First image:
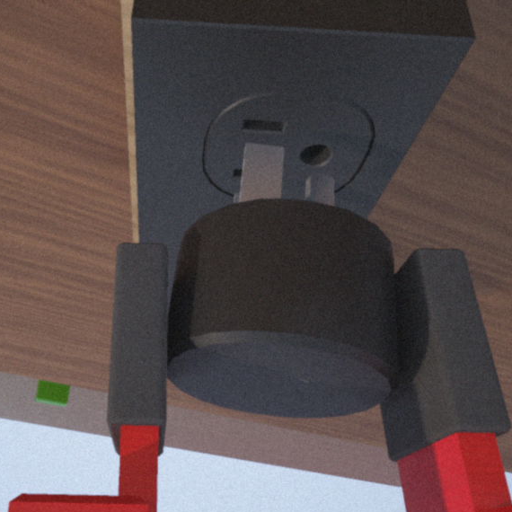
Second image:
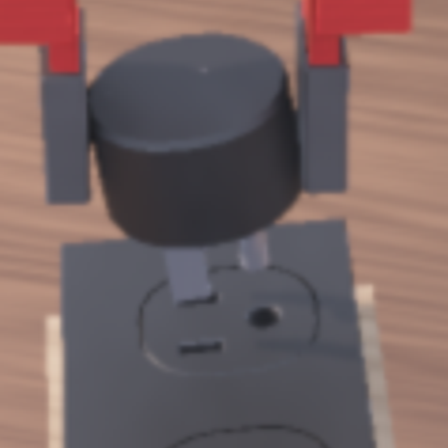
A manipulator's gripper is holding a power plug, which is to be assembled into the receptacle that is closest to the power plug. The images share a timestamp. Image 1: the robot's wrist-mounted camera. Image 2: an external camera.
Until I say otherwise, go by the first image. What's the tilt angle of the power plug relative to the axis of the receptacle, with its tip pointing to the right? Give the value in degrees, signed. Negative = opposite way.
4

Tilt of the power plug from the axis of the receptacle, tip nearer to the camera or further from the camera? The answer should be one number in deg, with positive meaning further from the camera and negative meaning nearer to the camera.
1

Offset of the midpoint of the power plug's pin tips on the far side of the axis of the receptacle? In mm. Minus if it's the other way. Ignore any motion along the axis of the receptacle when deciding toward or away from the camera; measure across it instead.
-4

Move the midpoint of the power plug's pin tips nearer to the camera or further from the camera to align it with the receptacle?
further

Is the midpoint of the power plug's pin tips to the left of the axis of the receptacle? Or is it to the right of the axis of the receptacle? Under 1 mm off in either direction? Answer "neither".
neither
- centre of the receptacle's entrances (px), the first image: [284, 154]
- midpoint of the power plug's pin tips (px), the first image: [286, 176]
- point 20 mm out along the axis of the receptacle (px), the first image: [286, 242]
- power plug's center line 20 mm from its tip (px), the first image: [280, 272]
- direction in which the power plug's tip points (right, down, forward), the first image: [0.16, -0.89, 0.43]
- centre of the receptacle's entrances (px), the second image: [229, 319]
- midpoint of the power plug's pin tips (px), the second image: [221, 269]
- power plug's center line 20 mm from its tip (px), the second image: [203, 178]
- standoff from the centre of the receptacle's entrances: 8 mm
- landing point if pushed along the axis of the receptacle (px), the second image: [224, 306]
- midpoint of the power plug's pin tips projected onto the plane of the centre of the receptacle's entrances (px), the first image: [285, 140]
